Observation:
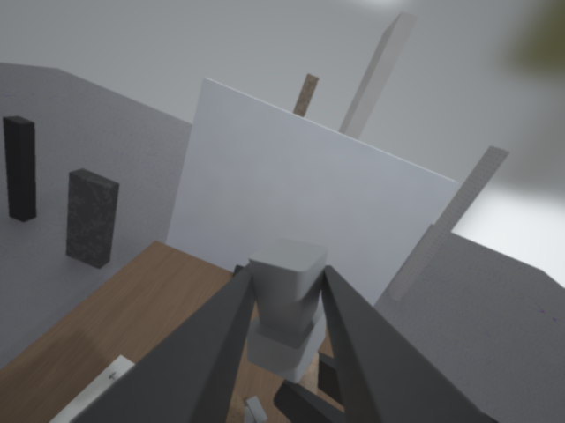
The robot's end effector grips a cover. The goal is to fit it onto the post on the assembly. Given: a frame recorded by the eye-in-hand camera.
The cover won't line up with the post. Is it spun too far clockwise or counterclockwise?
It's spun 9° too far clockwise.
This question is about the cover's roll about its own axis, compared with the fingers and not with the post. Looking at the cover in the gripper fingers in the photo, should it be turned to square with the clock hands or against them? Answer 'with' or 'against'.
against
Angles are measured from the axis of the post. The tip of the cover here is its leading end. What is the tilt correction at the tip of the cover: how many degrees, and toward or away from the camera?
3° toward the camera
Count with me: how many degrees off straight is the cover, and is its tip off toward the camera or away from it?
3 degrees, away from the camera.
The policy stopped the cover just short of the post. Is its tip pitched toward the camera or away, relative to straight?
Its tip is pitched away from the camera.
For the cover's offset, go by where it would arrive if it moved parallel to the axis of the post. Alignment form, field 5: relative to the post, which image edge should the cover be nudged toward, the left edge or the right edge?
Right edge
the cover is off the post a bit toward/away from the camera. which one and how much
toward, 10 mm
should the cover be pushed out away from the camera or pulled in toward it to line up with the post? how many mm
pushed out away from the camera, 10 mm
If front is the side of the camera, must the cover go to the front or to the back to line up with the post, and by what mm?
To the back, 10 mm.
